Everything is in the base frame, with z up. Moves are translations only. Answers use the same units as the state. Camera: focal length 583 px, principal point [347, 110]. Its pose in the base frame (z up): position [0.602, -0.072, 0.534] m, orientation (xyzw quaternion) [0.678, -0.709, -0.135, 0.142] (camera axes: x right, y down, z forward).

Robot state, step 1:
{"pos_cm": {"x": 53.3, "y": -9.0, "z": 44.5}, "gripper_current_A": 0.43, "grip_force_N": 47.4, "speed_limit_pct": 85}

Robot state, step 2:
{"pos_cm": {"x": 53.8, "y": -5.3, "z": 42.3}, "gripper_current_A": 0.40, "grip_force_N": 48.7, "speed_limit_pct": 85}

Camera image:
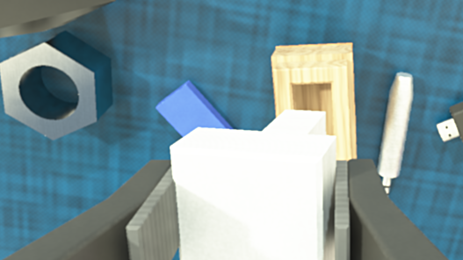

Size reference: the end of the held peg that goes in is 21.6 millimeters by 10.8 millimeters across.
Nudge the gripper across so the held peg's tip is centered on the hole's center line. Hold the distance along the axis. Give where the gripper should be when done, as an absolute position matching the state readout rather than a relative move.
{"x": 53.5, "y": -5.3, "z": 42.3}
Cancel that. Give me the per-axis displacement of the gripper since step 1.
{"x": 0.5, "y": 3.7, "z": -2.2}
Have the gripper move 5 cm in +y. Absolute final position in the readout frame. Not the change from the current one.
{"x": 53.8, "y": -0.3, "z": 42.3}
